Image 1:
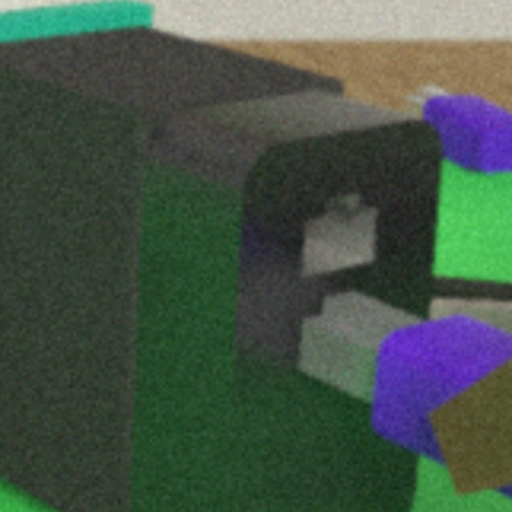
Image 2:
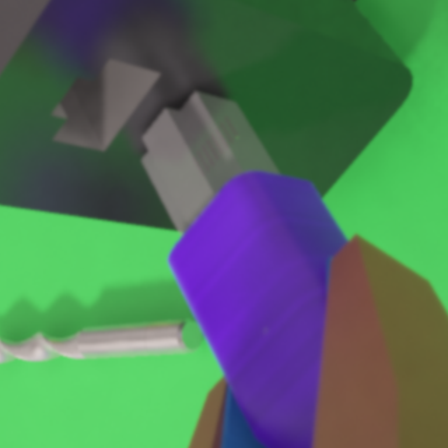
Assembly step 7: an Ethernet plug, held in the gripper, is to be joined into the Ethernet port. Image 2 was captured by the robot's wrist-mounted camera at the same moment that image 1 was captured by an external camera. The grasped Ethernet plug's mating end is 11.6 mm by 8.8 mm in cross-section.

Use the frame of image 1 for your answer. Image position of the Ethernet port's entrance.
(340, 241)
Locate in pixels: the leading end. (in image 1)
(334, 335)
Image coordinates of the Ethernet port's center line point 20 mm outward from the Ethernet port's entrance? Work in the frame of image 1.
(460, 284)
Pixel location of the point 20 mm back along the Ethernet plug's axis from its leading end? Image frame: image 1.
(449, 386)
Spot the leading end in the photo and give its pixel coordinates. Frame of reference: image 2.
(187, 129)
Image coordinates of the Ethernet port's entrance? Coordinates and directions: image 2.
(106, 106)
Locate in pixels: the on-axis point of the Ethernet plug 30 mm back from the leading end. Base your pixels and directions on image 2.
(299, 326)
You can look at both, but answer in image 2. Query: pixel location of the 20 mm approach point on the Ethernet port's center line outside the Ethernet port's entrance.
(175, 235)
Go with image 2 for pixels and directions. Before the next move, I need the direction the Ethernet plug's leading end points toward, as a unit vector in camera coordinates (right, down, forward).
[-0.46, -0.68, 0.57]
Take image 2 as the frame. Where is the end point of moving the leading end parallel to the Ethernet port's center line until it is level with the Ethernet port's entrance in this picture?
(186, 127)
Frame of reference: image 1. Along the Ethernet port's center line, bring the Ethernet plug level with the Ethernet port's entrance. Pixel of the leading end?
(332, 334)
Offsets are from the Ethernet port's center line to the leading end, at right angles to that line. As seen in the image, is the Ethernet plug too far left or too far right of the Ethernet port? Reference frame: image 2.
Too far right
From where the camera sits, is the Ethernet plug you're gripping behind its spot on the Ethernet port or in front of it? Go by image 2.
Behind
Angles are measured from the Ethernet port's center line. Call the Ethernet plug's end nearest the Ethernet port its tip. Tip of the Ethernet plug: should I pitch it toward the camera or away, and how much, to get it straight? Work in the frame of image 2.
Away, 2°
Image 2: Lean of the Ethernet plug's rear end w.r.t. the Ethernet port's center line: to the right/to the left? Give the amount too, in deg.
left, 1 degree
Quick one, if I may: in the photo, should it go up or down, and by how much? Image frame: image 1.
Up, 11.2 mm
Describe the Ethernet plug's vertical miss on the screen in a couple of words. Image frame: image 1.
Too far down
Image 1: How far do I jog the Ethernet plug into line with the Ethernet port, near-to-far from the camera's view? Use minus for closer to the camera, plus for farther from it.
-4.9 mm
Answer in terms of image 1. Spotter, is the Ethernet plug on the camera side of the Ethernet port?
No
